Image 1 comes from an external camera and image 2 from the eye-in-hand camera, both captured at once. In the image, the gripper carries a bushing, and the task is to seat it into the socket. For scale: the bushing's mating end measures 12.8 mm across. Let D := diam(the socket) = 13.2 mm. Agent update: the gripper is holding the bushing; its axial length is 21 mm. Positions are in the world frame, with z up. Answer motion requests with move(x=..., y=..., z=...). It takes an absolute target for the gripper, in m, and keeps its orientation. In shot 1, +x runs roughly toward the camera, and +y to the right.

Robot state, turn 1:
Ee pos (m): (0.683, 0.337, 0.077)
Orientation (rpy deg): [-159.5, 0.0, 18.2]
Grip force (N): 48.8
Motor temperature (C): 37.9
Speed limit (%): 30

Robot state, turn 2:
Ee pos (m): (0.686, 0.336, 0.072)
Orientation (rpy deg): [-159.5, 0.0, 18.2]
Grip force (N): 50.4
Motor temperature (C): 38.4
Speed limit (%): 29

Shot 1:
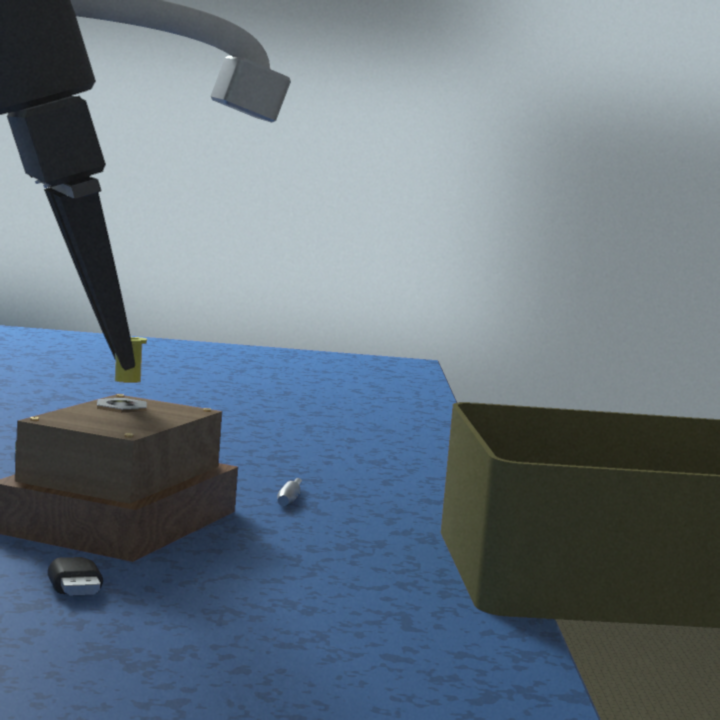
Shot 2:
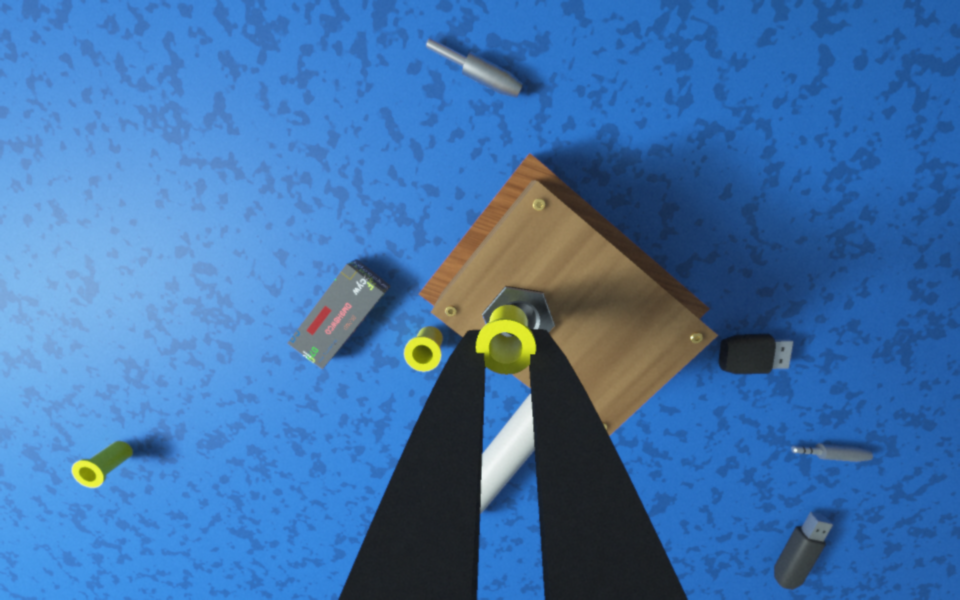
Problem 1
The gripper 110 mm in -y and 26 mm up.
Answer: move(x=0.686, y=0.226, z=0.098)
